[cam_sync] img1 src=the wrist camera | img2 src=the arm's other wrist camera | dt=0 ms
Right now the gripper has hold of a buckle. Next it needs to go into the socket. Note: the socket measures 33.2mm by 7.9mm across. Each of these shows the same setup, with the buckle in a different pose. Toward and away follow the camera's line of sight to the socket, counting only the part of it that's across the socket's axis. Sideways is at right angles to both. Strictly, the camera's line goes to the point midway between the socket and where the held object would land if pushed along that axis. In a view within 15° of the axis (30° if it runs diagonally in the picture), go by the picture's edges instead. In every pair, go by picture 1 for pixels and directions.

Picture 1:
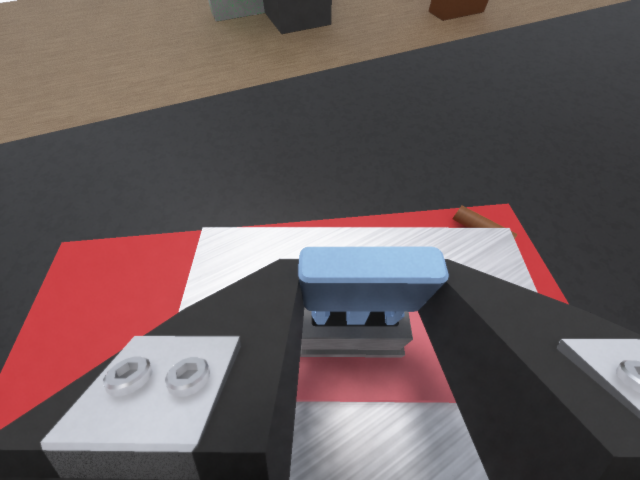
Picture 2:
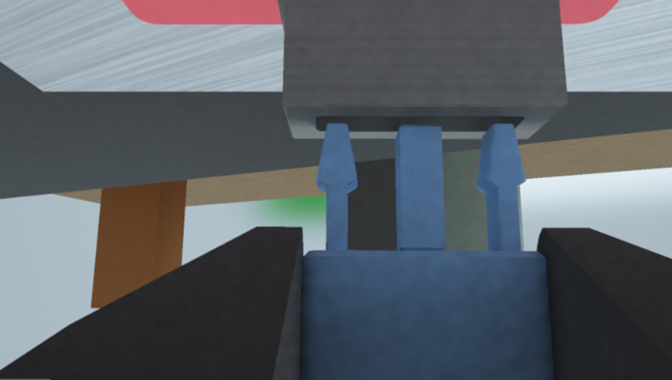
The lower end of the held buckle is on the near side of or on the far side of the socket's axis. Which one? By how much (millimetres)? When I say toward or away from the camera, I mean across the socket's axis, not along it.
0.0 mm

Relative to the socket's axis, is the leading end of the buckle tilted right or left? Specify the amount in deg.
0 degrees

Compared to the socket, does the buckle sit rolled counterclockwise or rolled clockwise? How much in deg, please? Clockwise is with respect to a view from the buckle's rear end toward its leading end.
0 degrees
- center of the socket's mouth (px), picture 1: x=354, y=316

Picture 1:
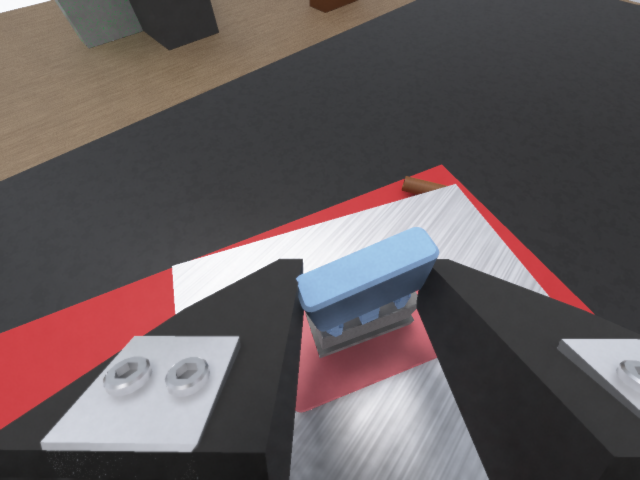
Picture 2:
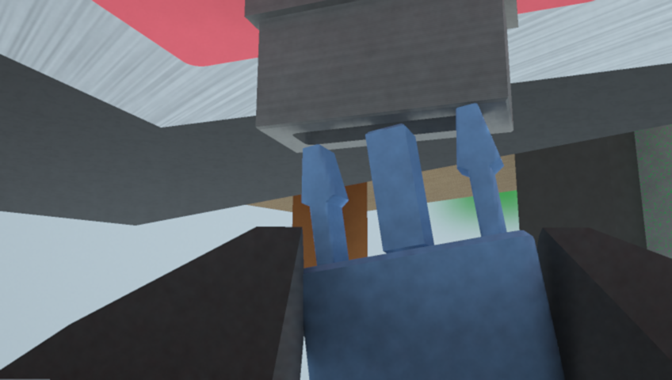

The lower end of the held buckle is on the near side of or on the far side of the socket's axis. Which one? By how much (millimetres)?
near side, 5.4 mm

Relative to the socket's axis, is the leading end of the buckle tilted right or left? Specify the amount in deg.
right, 6 degrees

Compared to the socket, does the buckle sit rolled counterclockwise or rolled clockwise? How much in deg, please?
counterclockwise, 2 degrees
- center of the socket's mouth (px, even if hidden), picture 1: x=364, y=300

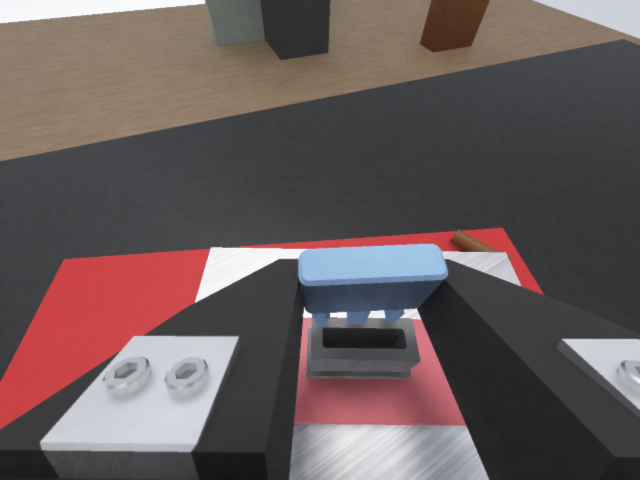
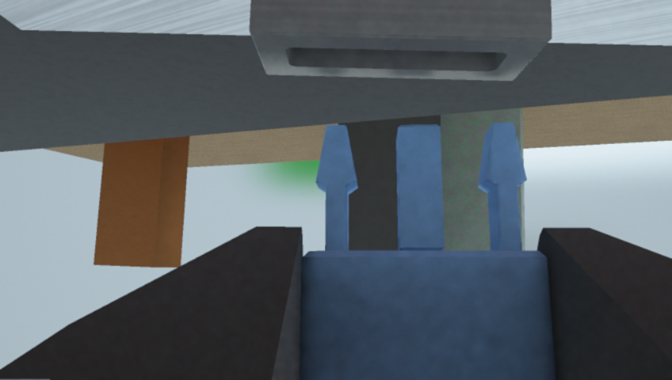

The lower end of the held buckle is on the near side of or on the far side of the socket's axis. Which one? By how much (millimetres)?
far side, 3.1 mm

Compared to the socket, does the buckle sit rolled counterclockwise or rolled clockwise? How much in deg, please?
counterclockwise, 3 degrees
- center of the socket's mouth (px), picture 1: x=364, y=337

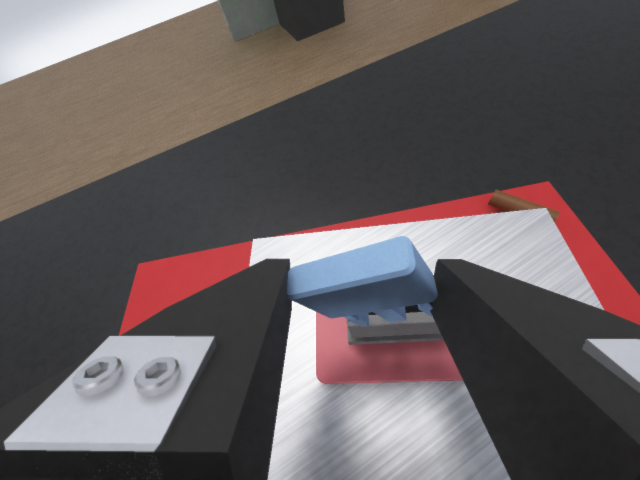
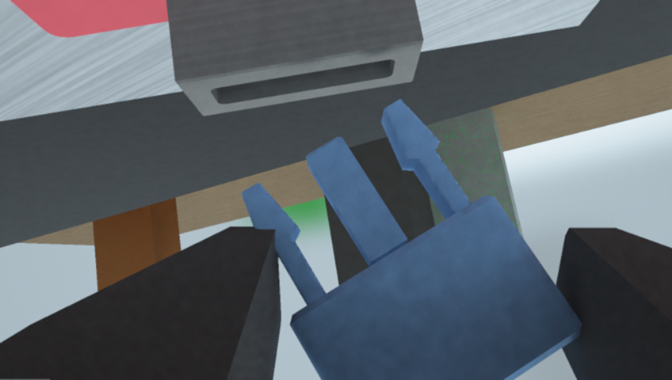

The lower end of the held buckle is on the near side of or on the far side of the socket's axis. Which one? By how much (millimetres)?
near side, 8.0 mm

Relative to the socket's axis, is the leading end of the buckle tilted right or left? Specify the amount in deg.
right, 21 degrees

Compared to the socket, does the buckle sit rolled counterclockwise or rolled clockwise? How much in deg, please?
clockwise, 1 degree
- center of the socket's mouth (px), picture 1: x=395, y=304

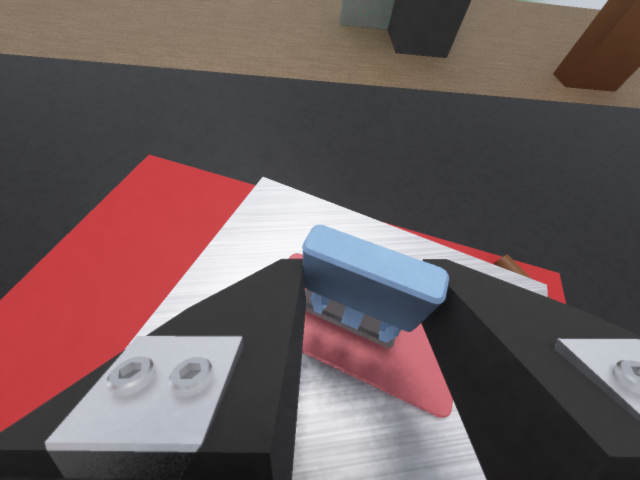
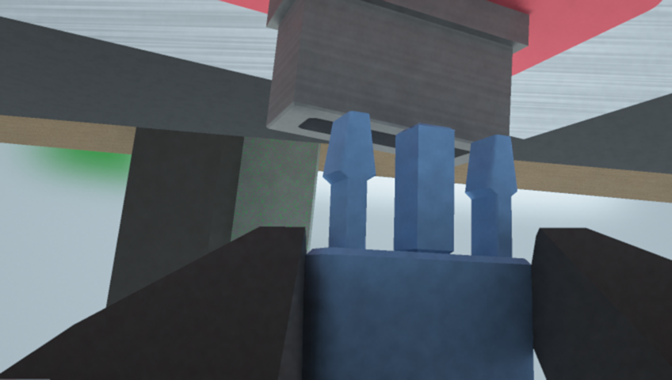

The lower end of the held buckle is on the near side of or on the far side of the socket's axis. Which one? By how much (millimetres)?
near side, 14.4 mm

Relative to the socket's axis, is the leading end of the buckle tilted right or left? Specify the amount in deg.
right, 4 degrees

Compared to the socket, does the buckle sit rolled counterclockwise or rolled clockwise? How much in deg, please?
clockwise, 1 degree
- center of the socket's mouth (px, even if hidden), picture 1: x=361, y=286
